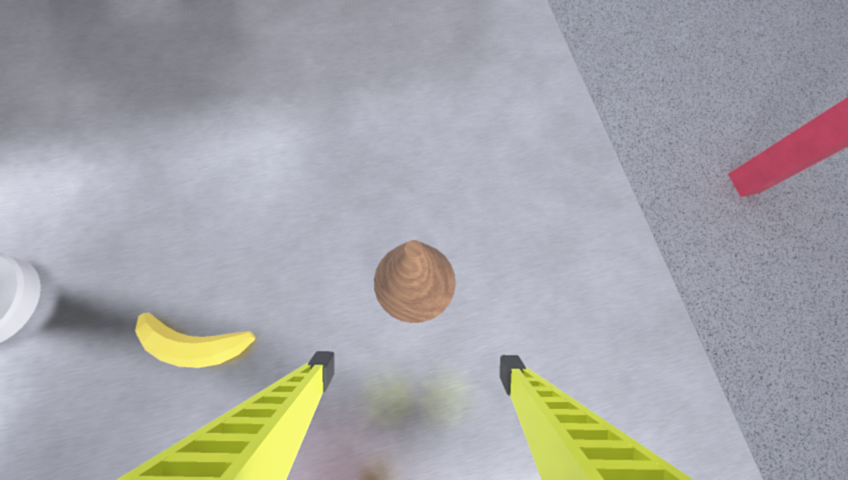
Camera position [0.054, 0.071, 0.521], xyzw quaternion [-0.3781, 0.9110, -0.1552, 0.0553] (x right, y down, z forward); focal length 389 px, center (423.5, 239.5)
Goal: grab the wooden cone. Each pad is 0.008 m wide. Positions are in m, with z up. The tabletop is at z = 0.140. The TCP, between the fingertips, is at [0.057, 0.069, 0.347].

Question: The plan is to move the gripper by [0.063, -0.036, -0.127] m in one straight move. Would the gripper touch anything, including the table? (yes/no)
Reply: no
